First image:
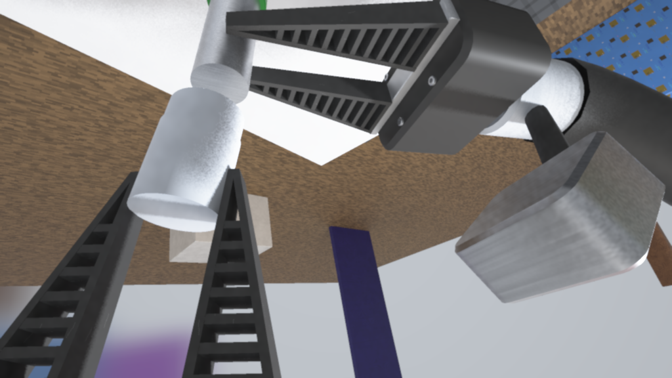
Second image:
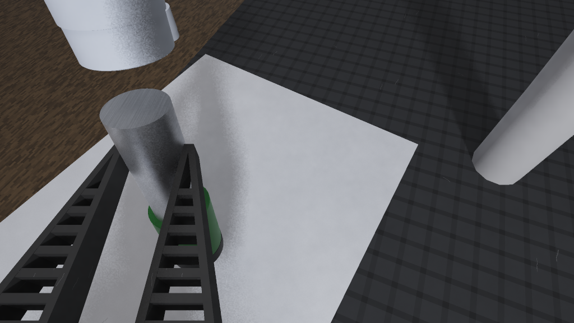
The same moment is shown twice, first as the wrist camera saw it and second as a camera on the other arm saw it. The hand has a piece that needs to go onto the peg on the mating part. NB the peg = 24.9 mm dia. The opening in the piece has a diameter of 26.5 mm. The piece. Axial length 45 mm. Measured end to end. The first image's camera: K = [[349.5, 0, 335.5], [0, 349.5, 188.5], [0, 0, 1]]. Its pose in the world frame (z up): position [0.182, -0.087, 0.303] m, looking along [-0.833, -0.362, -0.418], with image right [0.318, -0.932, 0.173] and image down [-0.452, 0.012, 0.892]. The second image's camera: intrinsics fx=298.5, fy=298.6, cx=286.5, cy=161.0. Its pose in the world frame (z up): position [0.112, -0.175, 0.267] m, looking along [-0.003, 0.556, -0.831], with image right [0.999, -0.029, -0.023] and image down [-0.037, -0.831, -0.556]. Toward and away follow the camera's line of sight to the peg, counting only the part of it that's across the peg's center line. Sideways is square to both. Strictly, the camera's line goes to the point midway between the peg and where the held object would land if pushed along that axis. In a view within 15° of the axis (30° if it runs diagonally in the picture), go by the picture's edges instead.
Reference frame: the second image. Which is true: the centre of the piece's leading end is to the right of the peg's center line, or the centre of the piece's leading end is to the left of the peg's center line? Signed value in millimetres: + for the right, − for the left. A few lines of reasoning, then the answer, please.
Leading end at [128, 51], peg at [136, 107]
Gap along the axis ≈ 20.3 mm
Pushed straight on, it lands at [149, 103]
Its miss has a component of 13.8 px to the right
Scale that way ≈ 2.9 px/mm
Offset = 13.8 / 2.9 = 4.8 mm
Answer: 4.8

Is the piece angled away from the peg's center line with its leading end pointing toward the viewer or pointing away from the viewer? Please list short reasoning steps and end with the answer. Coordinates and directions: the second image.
Leading end at [128, 51]
10 mm back along its center line: [116, 18]
If it were straight, that would be at [116, 19]
The difference has a component of 1.0 px away from the viewer
At about 1.25 px/mm, that's 1.0 / 1.25 = 0.8 mm
Its tail end leans asin(0.8 / 10) = 5° that way, so its leading end points toward the viewer
Answer: Toward
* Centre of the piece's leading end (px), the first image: [208, 113]
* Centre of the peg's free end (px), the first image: [219, 85]
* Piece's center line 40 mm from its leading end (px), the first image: [180, 201]
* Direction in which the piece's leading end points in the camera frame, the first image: [0.06, -0.87, 0.49]
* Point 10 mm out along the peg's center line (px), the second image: [125, 83]
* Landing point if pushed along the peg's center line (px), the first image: [215, 77]

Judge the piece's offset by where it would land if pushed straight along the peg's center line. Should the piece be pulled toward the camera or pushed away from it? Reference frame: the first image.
pushed
